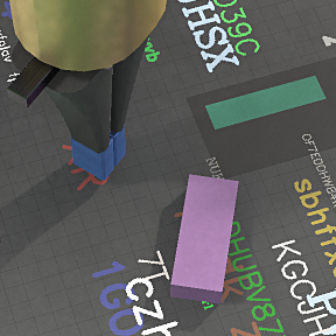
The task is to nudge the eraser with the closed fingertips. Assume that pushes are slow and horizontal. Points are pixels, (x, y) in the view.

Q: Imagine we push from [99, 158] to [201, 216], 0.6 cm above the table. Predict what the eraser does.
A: It slides, and turns clockwise by about 30° (seen from above).
